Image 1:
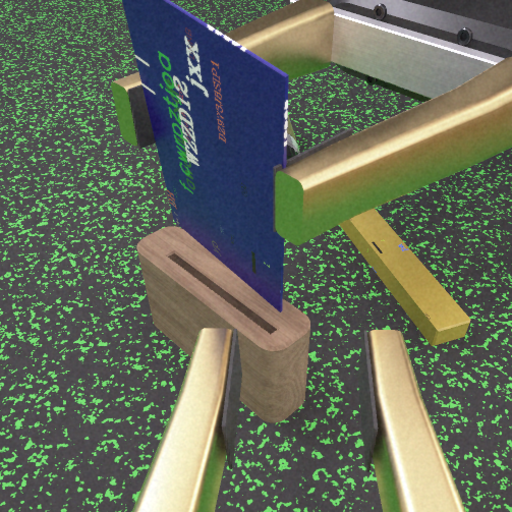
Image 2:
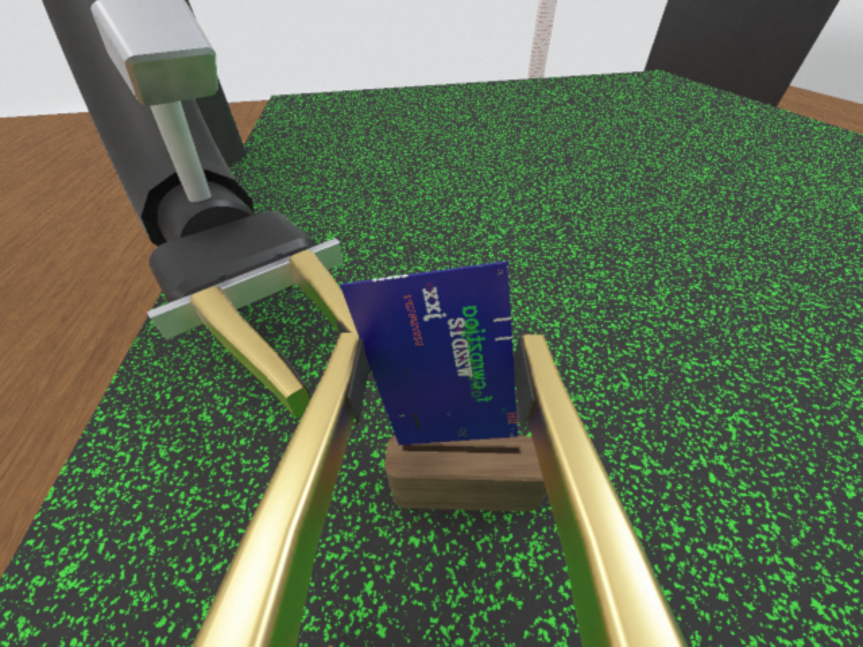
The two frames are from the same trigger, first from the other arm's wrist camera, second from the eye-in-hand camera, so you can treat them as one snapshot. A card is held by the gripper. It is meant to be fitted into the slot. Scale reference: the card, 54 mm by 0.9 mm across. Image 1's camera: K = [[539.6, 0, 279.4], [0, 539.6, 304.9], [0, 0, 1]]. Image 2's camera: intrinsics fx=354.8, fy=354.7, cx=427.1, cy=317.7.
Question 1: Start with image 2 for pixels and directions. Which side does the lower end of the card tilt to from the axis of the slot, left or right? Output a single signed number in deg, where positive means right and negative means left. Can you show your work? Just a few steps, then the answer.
Lower end at (456, 440)
50 mm back along its center line: (439, 358)
If it were straight, that would be at (462, 374)
The difference has a component of 25.0 px left
At about 2.77 px/mm, that's 25.0 / 2.77 = 9.0 mm
Its upper end leans asin(9.0 / 50) = 10° that way, so its lower end points right
So: 10

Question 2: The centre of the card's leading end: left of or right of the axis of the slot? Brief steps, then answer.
Lower end at (456, 440), slot at (460, 448)
Gap along the axis ≈ 12.0 mm
Pushed straight in, it lands at (455, 452)
Its miss has a component of 4.5 px left
Scale that way ≈ 2.11 px/mm
Offset = 4.5 / 2.11 = 2.1 mm
So: left

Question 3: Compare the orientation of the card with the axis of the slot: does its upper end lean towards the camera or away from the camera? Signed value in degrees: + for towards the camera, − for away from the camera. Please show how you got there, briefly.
Lower end at (456, 440)
50 mm back along its center line: (439, 358)
If it were straight, that would be at (462, 374)
The difference has a component of 16.0 px away from the camera
At about 2.21 px/mm, that's 16.0 / 2.21 = 7.2 mm
Its upper end leans asin(7.2 / 50) = 8° that way, so its lower end points towards the camera
So: -8

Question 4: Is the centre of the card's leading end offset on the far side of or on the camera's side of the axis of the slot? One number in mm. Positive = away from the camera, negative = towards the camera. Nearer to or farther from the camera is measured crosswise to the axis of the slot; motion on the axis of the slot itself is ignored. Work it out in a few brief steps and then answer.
Image 2: lower end at (456, 440), slot at (460, 448)
Image 1: lower end at (225, 264), slot at (218, 289)
Let g be the gap along the axis, d the offset away from image 2's camera, and s the offset to the right in image 2
s ≈ -2.1 mm
In image 2 it looks 3.1 mm out along the axis: 0.43 g + 0.9 d + 0.01 s = 3.1
In image 1 it looks 8.3 mm out along the axis: 0.74 g - 0.34 d + 0.59 s = 8.3
Solving: g = 11.9 mm, d = -2.2 mm
So: -2.2

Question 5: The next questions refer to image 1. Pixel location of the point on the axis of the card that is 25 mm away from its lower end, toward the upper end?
(219, 215)

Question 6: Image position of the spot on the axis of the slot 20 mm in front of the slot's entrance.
(214, 245)

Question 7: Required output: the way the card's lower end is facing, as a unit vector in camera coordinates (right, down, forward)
[-0.01, 0.53, 0.85]

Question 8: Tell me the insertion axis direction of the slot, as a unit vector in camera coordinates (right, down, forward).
[-0.01, 0.71, 0.70]

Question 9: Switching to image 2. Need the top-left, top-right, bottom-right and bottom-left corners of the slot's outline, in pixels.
(402, 444), (519, 446), (520, 453), (402, 450)

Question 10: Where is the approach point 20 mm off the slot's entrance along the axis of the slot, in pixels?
(462, 428)

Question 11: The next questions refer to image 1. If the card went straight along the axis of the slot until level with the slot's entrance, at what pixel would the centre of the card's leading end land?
(227, 289)

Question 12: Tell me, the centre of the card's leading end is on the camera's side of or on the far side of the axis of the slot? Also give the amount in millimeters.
0.7 mm to the camera's side

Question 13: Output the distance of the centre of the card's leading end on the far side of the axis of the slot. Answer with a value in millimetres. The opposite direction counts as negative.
-0.7
